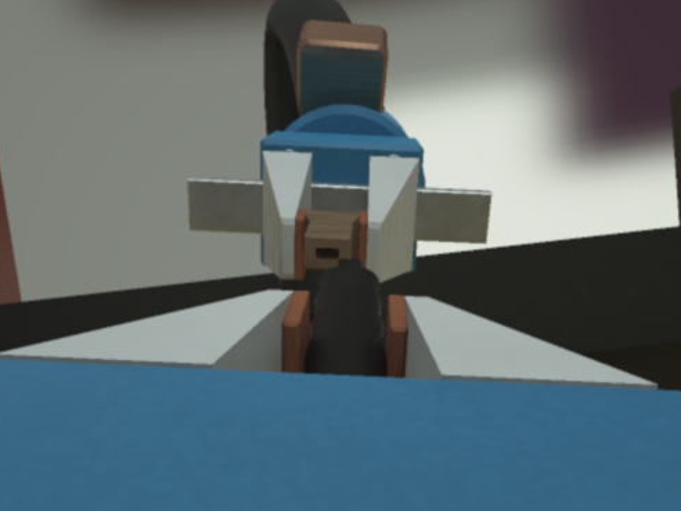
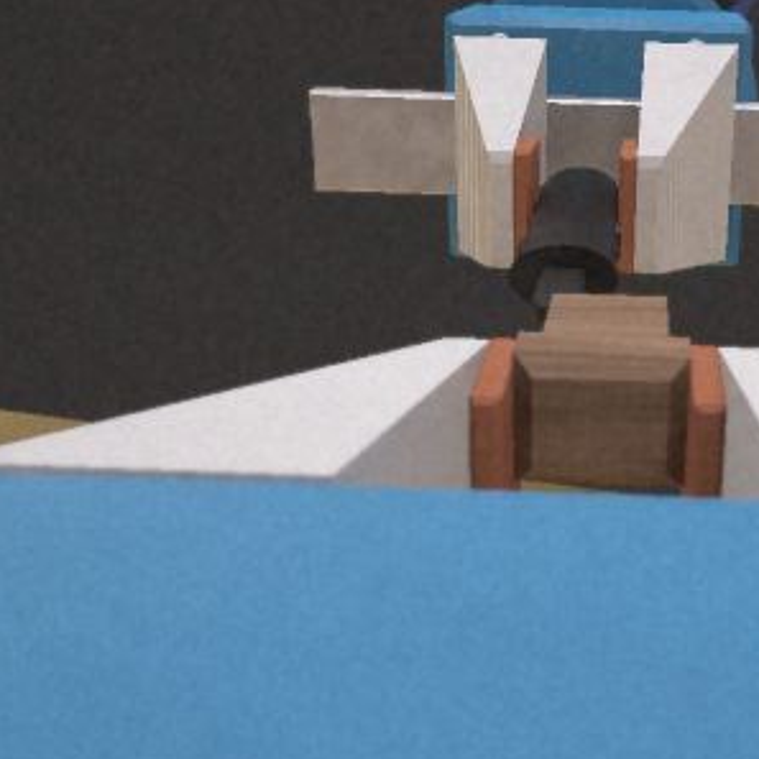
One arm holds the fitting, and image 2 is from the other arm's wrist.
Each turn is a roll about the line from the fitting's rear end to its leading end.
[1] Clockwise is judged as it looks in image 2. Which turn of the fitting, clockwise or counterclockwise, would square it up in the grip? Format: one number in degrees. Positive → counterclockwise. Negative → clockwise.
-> 0

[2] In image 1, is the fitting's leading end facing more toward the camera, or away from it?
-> Away
